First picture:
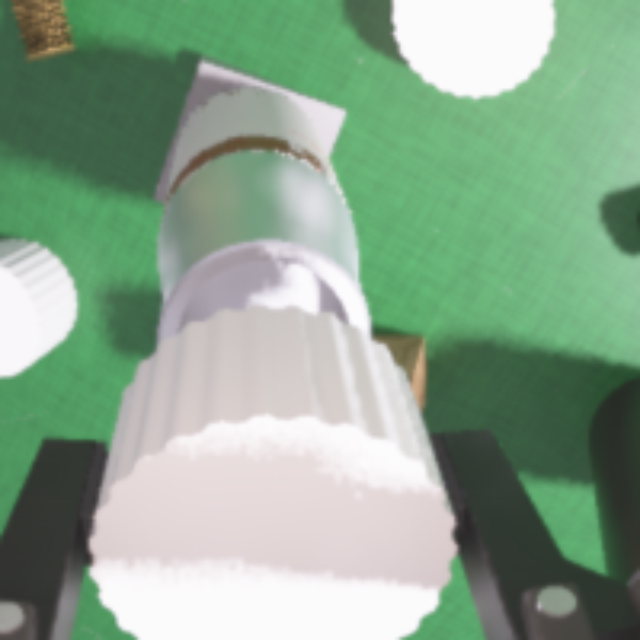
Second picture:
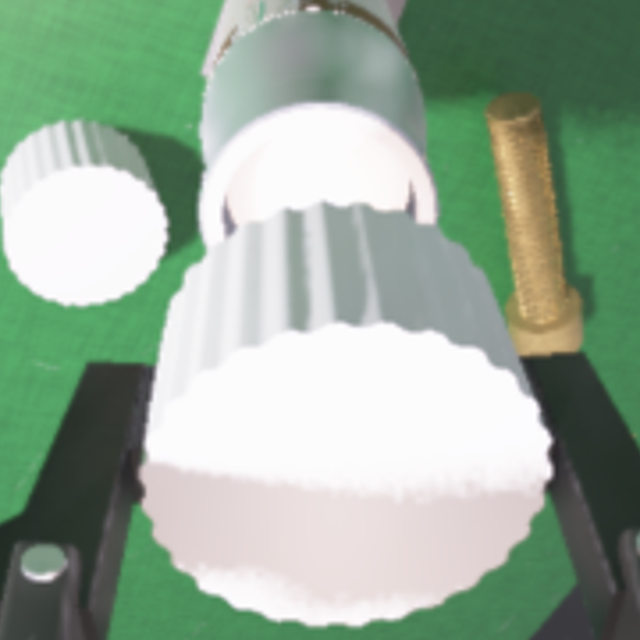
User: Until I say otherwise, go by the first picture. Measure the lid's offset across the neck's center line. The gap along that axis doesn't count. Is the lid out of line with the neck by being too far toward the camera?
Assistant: Yes

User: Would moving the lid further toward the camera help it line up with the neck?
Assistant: No

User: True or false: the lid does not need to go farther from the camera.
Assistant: False
